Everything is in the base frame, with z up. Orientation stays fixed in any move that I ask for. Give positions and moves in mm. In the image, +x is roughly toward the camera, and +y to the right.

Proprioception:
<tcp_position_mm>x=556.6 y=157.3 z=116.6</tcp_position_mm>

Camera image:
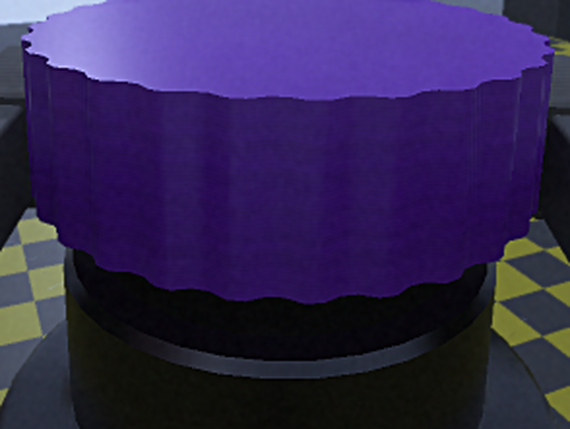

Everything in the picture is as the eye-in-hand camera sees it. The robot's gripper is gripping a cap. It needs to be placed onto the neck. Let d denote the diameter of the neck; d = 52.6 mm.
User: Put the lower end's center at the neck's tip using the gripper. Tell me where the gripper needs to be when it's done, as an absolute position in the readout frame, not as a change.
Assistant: x=556.4 y=157.0 z=108.0
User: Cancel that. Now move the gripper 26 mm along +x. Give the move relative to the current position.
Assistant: x=26.0 y=0.0 z=0.0
